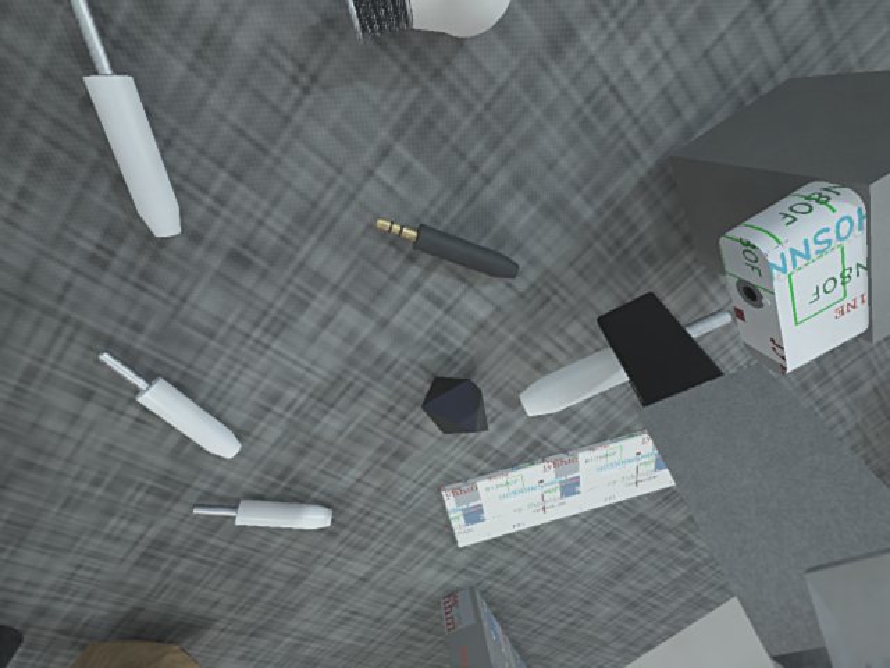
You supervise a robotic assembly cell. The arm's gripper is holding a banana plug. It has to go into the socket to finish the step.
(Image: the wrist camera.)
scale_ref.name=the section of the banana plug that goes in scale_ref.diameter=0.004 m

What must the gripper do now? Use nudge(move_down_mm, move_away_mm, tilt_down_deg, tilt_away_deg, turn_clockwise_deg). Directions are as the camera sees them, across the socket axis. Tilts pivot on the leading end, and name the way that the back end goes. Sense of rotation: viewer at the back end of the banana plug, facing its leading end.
nudge(-1.7, -0.8, 6, -3, 0)
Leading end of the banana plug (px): (728, 314)
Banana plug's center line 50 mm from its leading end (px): (549, 394)
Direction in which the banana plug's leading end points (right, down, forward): [0.87, -0.45, -0.21]
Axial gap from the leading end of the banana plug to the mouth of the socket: 6.8 mm
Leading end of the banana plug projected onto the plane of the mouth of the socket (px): (753, 299)
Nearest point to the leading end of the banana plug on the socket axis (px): (725, 307)
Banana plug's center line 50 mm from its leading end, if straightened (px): (559, 411)
